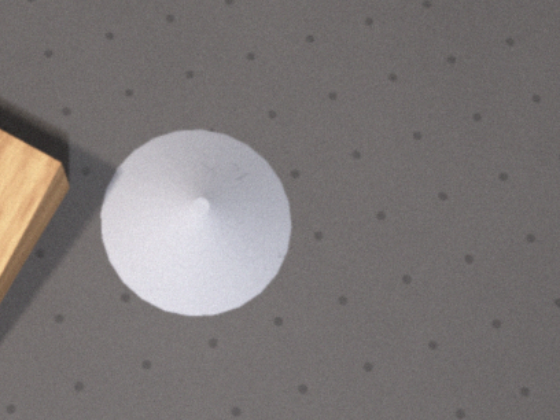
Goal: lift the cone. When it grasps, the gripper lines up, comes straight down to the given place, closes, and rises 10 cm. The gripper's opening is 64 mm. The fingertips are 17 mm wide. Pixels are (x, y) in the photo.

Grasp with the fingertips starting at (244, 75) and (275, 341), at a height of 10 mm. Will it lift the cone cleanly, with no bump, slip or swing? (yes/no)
no
